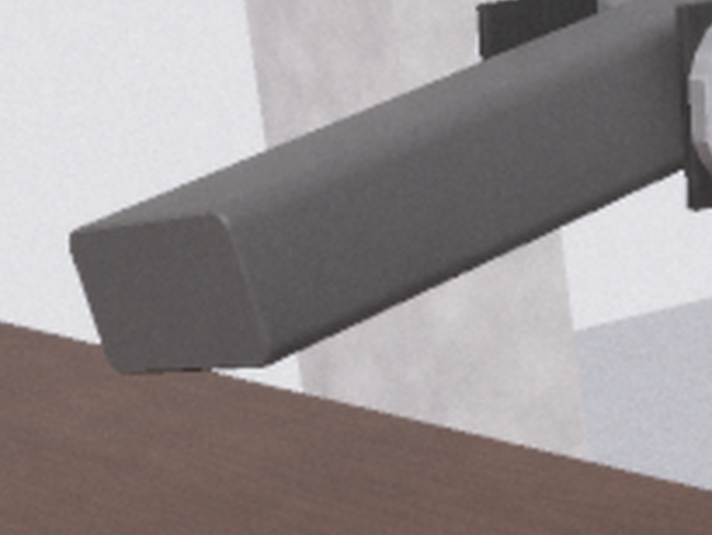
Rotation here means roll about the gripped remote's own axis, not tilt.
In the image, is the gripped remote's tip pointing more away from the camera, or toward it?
Toward
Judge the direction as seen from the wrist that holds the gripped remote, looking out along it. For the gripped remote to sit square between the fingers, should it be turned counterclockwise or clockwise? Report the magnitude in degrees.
Counterclockwise, 8°
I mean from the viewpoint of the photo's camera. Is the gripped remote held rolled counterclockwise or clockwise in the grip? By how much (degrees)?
Counterclockwise, 8°
